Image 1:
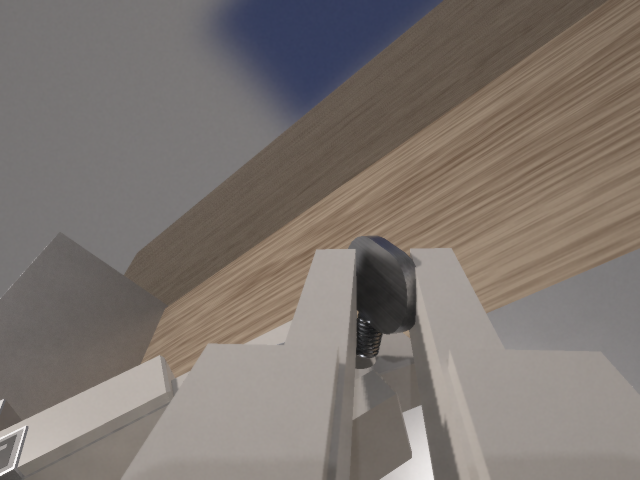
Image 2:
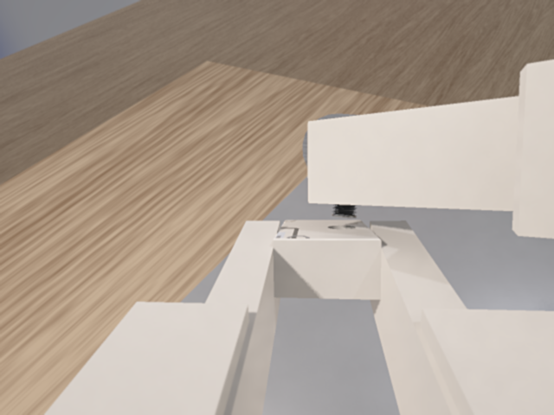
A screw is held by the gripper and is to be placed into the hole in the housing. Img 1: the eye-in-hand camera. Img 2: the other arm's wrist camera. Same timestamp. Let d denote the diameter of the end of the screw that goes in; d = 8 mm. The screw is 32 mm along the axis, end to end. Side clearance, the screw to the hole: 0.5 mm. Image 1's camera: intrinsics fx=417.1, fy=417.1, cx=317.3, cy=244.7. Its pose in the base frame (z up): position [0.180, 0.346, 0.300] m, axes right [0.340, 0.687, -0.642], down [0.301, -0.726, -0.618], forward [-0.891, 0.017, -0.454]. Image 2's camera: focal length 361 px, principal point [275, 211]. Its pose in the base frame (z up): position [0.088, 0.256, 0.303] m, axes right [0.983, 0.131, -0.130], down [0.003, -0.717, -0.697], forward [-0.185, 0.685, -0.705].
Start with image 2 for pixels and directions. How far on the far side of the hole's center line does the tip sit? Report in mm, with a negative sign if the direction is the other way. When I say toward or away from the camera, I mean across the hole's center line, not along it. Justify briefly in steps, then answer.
Image 2: tip at [344, 217], hole at [342, 227]
Image 1: tip at [364, 350], hole at [360, 359]
Let g be the gap along the axis, d the offset away from image 2's camera, and s the offset to the right in image 2
s ≈ 0.6 mm
In image 2 it looks 3.2 mm out along the axis: 0.99 g + 0.14 d = 3.2
In image 1 it looks 1.3 mm across the axis (right is positive): 0.91 d + 0.42 s = 1.3
Solving: g = 3.1 mm, d = 1.2 mm
Answer: 1.2
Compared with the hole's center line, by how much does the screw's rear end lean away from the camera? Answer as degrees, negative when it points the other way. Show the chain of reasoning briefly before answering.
If it were straight, the screw would be seen about 83° from end-on
It's seen about 93° from end-on
Its rear end leans 93 - 83 = 10° farther from the camera, so its tip points closer to the camera
Answer: 10
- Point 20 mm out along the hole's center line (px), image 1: [358, 296]
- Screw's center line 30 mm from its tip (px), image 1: [385, 253]
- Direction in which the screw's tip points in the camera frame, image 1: [-0.14, 0.92, 0.36]
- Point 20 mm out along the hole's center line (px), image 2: [342, 163]
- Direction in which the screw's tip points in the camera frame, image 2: [-0.10, 0.99, -0.05]
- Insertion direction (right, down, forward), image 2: [0.02, 0.99, 0.10]
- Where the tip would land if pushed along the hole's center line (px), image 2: [344, 226]
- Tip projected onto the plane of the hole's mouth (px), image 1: [364, 359]
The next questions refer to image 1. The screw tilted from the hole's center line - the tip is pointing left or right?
Left
